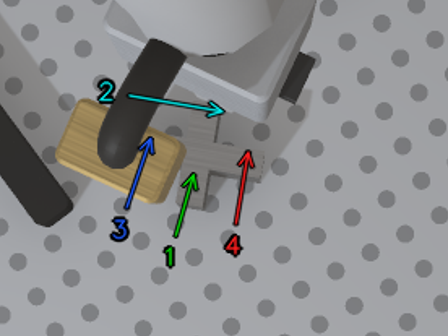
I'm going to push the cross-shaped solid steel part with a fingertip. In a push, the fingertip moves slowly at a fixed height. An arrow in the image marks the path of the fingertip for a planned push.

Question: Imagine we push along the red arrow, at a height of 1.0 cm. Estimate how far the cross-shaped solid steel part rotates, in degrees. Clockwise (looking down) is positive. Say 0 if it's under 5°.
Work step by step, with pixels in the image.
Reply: The push goes from (235, 223) to (248, 152).
In the image, it goes mostly up.
The center of mass is at (198, 157).
The push's line passes right of the center of mass.
Pushing up, right of the center of mass, turns it counterclockwise.
Answer: -33
